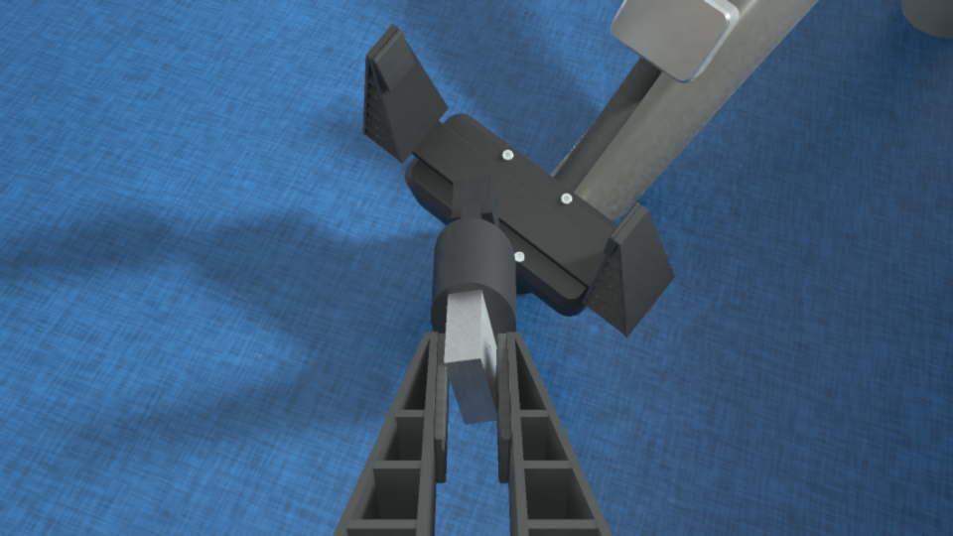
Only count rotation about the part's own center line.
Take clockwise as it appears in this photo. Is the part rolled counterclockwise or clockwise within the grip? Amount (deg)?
11° counterclockwise
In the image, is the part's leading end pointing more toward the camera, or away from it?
away
